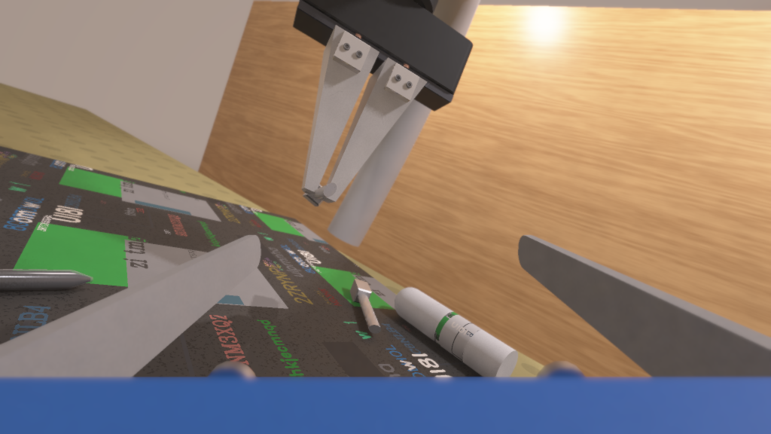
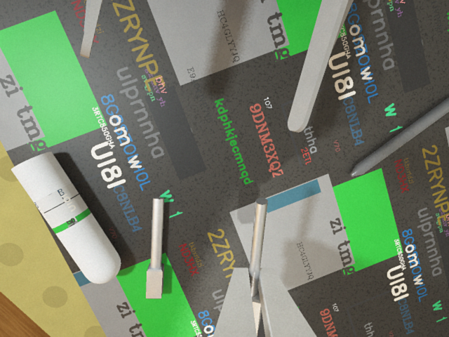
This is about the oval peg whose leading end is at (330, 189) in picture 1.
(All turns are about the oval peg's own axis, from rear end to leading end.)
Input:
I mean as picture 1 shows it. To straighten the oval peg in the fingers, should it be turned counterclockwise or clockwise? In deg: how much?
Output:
17 degrees counterclockwise
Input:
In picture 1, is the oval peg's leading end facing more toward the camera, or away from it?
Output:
Toward
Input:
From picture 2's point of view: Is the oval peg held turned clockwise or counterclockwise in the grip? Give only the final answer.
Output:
Clockwise
